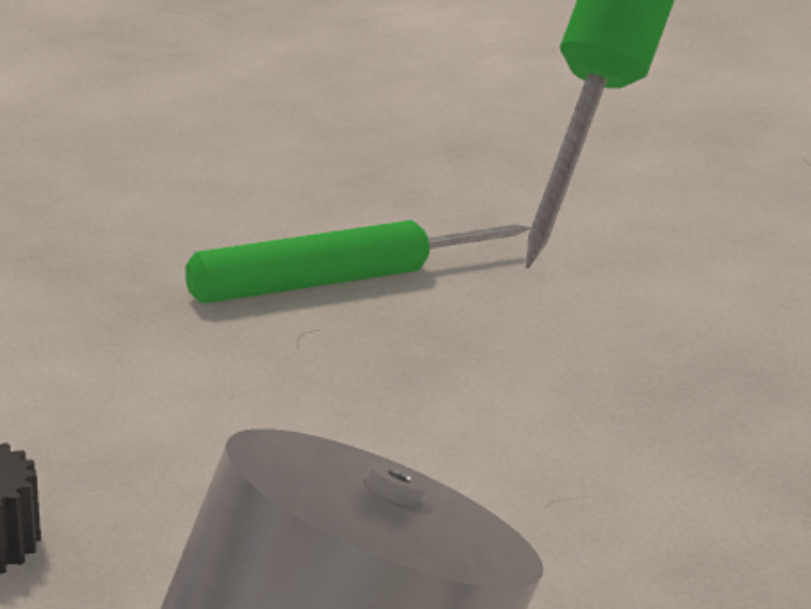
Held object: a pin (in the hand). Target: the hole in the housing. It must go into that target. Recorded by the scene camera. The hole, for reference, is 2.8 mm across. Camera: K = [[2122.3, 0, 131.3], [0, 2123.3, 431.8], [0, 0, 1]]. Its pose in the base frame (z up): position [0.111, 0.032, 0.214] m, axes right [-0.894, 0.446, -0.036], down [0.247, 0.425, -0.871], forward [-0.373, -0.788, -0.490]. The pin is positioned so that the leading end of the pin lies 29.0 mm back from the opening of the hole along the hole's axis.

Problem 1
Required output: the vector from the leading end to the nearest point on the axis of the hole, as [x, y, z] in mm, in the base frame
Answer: [-1.2, -7.2, -0.5]
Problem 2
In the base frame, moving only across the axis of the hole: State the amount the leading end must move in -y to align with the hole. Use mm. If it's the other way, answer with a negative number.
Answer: 7
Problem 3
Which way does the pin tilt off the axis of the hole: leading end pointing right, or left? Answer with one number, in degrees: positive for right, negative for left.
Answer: 3.0
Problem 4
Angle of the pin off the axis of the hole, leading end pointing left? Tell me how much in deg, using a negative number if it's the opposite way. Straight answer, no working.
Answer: -3.0
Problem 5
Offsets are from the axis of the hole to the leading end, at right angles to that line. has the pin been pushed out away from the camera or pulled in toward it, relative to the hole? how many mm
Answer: pulled in toward the camera, 6 mm
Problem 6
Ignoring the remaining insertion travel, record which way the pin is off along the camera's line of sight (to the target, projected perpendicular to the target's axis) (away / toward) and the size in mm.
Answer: Toward, 6 mm
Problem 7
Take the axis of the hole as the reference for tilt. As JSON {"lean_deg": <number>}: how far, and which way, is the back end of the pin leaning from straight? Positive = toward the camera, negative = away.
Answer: {"lean_deg": -19.9}
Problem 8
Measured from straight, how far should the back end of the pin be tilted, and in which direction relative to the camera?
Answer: 19.9°, toward the camera
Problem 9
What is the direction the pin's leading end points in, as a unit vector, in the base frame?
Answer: [0.57, 0.29, -0.77]
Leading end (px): (527, 268)
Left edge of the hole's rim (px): (388, 471)
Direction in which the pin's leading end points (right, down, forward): [-0.35, 0.93, -0.06]
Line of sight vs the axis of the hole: 74.9°
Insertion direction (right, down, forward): [-0.34, 0.89, 0.29]
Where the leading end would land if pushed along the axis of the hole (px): (425, 502)
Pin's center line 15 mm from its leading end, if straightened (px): (582, 140)
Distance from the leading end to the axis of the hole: 7 mm
